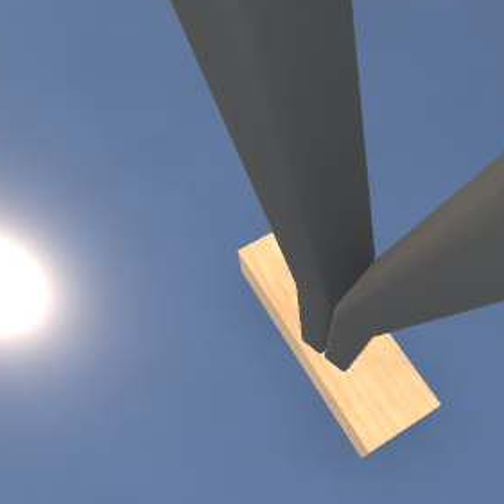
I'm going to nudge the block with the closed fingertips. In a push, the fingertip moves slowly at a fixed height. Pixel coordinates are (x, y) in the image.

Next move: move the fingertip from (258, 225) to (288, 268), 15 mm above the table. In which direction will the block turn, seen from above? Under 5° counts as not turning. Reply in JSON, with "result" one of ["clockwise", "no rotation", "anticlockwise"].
{"result": "no rotation"}
